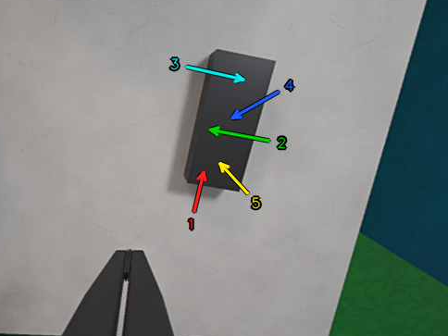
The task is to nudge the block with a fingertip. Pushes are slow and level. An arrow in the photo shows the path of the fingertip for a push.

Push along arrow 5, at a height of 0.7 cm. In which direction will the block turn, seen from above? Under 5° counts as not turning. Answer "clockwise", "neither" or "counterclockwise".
clockwise
